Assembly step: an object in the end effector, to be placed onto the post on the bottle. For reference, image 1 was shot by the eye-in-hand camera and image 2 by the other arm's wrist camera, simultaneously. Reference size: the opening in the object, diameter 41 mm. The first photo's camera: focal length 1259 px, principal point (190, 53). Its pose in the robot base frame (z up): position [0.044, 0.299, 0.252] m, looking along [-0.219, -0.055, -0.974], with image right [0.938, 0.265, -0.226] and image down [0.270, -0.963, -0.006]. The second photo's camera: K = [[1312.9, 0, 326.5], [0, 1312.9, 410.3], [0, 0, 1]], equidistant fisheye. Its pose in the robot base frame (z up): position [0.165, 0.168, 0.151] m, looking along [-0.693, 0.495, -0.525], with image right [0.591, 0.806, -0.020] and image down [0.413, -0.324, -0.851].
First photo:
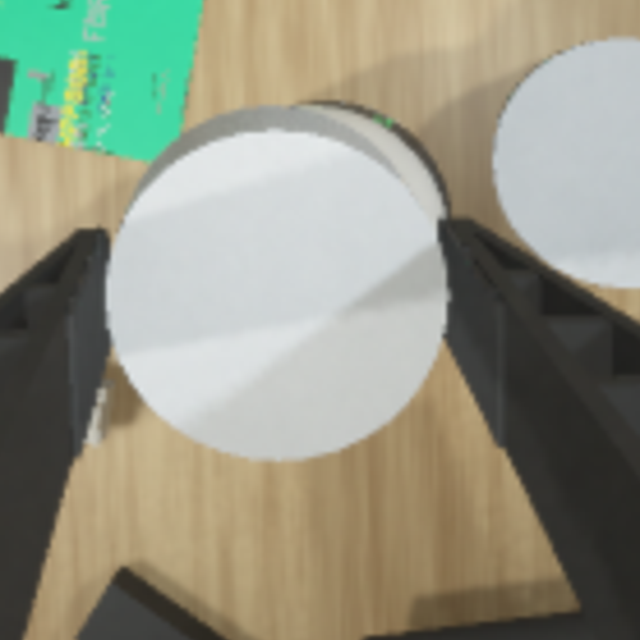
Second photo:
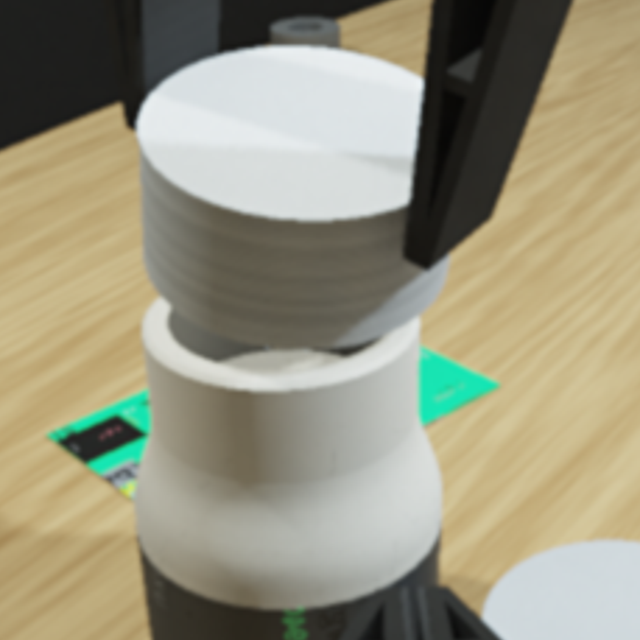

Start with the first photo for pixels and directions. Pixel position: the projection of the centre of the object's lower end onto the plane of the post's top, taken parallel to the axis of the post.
(280, 245)
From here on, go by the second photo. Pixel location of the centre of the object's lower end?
(295, 250)
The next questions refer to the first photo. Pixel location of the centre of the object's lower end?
(271, 253)
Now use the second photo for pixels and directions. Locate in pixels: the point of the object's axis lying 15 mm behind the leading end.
(300, 163)
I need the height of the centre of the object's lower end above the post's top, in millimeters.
8.5
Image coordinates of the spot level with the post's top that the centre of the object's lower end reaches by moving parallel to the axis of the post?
(297, 303)
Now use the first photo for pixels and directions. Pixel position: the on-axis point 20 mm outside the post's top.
(257, 295)
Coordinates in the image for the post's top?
(280, 271)
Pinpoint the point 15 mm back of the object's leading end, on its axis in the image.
(274, 283)
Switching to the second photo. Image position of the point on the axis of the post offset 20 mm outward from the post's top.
(274, 184)
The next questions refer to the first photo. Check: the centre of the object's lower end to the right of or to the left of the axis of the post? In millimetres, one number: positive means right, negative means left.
0.0
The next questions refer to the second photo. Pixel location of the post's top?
(280, 314)
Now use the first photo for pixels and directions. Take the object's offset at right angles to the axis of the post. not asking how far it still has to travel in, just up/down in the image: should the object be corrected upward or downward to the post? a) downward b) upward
a
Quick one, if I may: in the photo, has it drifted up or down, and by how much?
Up, 4.0 mm
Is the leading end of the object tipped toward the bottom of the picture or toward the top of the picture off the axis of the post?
up
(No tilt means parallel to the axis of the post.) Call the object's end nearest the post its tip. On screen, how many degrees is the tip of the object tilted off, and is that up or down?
7°, up
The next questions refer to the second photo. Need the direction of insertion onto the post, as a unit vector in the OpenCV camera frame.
[0.02, 0.85, 0.52]
